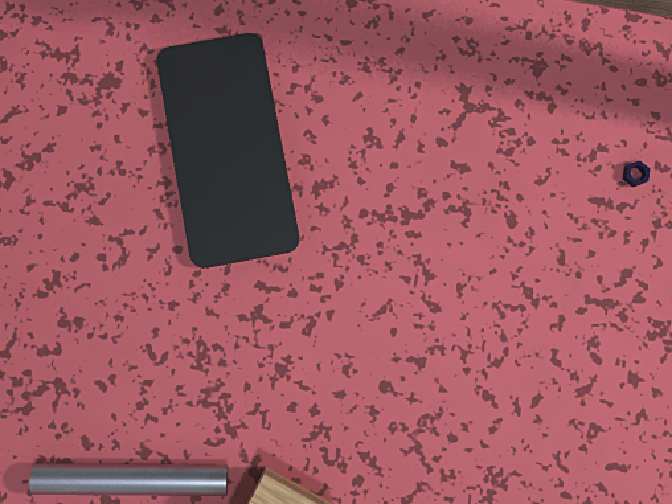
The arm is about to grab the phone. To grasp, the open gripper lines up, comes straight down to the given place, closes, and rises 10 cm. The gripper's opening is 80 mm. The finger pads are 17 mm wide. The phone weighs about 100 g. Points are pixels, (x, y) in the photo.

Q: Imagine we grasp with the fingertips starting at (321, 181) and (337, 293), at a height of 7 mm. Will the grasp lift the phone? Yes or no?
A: No
